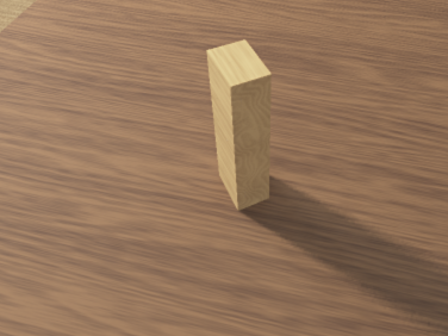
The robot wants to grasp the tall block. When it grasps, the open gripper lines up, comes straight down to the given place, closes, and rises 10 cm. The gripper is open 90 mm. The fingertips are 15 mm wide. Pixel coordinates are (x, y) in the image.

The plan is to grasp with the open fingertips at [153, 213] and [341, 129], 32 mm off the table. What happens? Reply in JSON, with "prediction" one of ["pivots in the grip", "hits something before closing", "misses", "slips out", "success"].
{"prediction": "success"}
